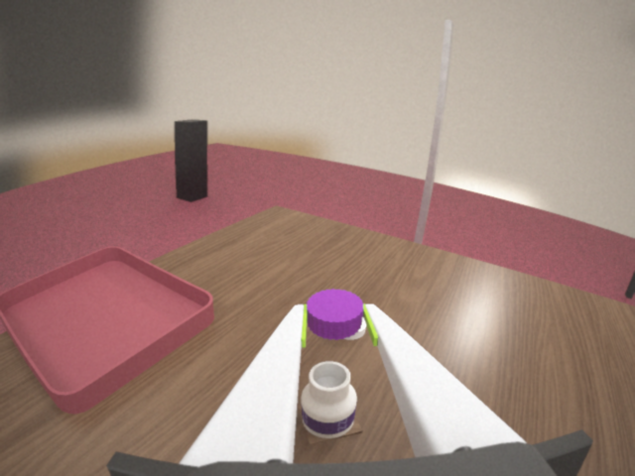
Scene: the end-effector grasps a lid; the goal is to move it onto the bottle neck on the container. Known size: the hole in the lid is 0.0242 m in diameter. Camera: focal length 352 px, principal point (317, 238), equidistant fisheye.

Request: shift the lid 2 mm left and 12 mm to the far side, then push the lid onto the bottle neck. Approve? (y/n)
No. That move goes the wrong way. Shift the lid 2 mm left and 12 mm to the near side. Then push it straight on.
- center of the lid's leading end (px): (334, 321)
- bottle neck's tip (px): (329, 375)
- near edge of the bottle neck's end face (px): (329, 389)
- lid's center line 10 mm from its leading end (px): (335, 306)
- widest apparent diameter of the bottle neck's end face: 40 px
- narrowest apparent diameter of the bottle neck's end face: 28 px
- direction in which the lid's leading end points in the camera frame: [0.00, 0.91, 0.42]
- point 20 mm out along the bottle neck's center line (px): (330, 348)
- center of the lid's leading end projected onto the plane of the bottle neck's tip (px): (333, 360)
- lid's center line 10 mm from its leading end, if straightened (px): (335, 306)
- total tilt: 0.0°
